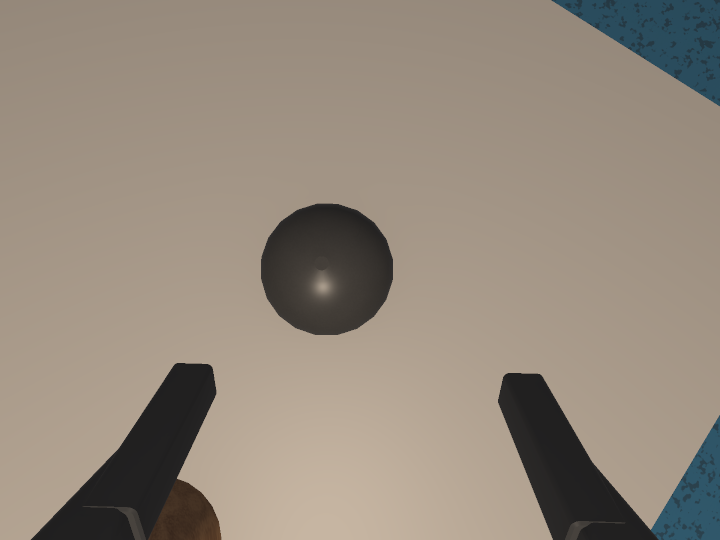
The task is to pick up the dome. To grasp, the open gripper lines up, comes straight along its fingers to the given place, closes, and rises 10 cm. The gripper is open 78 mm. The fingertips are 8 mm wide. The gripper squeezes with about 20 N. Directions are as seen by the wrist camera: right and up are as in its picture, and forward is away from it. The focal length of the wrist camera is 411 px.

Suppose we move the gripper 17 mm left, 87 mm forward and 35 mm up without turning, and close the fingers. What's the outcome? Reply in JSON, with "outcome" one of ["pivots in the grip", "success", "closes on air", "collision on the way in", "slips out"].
{"outcome": "success"}

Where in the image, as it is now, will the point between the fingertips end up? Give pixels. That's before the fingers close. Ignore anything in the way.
(323, 263)

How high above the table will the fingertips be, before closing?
7 mm
